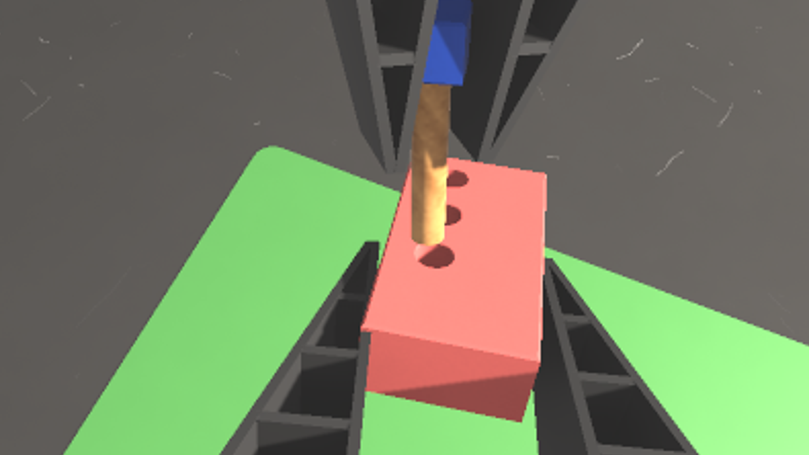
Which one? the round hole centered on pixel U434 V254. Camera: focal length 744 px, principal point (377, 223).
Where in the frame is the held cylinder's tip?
(427, 234)

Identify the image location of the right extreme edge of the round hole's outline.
(453, 257)

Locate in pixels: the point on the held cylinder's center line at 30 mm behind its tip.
(431, 86)

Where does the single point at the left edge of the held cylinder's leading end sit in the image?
(410, 233)

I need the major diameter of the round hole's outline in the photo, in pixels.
38 px

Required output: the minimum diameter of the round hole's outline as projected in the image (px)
25 px

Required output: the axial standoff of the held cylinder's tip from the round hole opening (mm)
10 mm

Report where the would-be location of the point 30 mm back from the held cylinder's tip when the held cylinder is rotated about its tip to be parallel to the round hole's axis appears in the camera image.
(448, 89)

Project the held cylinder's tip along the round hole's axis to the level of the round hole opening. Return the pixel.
(421, 273)

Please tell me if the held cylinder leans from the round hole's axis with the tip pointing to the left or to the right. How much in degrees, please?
right, 5 deg

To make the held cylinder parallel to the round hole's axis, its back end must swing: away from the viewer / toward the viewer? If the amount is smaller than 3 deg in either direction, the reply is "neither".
neither

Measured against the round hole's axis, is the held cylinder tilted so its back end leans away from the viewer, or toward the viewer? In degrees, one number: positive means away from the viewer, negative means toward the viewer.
1

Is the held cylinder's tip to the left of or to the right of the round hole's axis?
left

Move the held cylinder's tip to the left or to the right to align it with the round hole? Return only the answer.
right

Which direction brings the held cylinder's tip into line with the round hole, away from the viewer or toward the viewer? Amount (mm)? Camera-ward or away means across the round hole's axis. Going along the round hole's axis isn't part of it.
away, 6 mm

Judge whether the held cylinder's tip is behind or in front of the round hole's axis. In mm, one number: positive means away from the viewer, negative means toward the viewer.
-6
